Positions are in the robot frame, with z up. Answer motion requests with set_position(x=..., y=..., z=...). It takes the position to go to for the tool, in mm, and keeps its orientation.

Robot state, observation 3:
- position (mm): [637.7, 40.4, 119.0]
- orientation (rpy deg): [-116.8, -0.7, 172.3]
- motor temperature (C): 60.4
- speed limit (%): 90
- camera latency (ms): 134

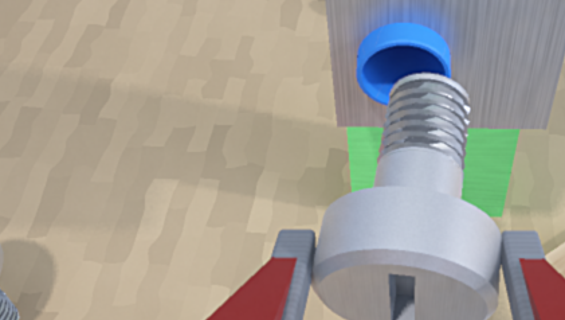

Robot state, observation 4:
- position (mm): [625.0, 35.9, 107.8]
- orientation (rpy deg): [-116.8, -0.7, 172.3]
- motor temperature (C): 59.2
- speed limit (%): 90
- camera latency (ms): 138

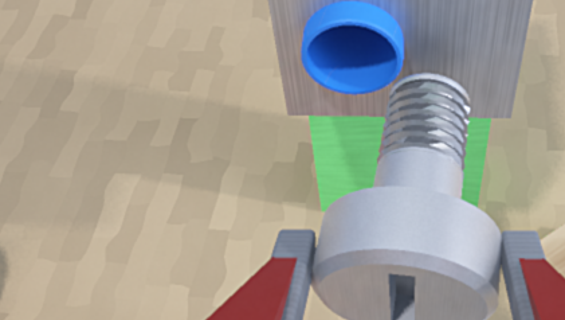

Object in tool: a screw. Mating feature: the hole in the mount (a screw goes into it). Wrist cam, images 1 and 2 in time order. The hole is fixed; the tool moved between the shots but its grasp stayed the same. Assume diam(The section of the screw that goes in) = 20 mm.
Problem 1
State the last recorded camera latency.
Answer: 138 ms
